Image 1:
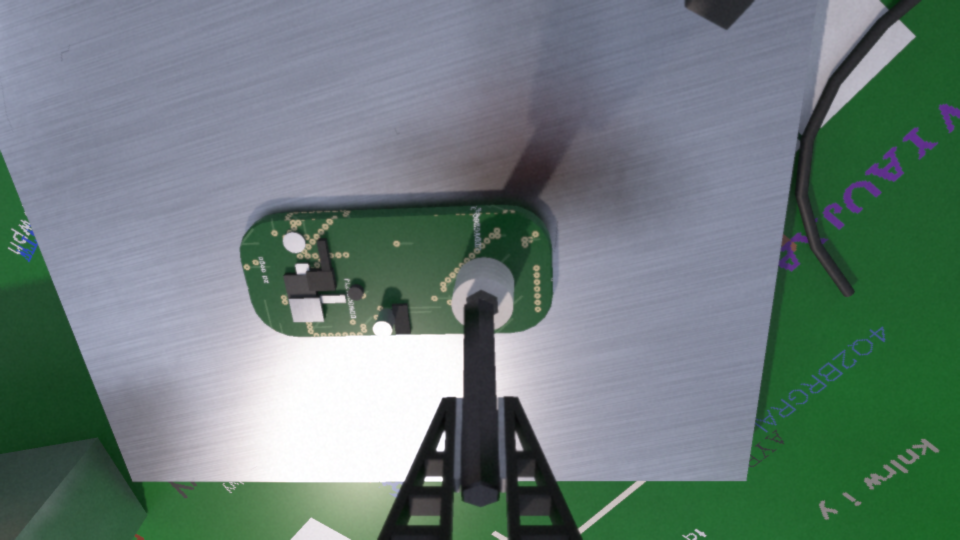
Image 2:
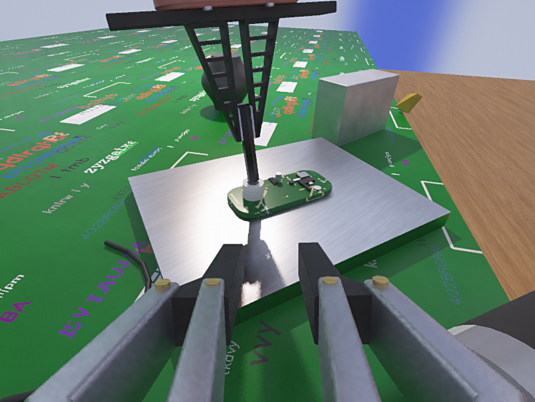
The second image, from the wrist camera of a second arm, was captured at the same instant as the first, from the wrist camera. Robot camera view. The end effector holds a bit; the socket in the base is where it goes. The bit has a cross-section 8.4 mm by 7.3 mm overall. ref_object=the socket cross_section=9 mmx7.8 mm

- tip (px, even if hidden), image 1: (478, 309)
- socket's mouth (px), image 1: (482, 305)
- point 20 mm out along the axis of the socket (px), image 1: (476, 351)
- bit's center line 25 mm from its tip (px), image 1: (479, 385)
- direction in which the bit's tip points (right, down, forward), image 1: [-0.01, -0.62, 0.78]
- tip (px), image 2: (253, 180)
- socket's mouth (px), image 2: (253, 182)
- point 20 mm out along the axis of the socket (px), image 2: (253, 156)
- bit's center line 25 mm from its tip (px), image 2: (248, 146)
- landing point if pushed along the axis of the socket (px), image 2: (253, 181)
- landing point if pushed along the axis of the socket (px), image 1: (478, 307)
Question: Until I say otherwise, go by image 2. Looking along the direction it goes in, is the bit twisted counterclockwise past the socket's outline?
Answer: No.
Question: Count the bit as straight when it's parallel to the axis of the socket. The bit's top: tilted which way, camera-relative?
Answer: Away from the camera.
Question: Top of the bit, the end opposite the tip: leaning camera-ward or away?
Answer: Away
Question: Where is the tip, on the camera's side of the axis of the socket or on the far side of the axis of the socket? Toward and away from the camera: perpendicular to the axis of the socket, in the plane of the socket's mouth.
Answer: far side
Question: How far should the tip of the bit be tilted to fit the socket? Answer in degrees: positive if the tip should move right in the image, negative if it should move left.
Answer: -8°
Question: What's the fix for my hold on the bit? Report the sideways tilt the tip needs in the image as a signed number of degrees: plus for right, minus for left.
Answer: -8°
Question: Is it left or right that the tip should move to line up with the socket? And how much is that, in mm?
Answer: 0 mm
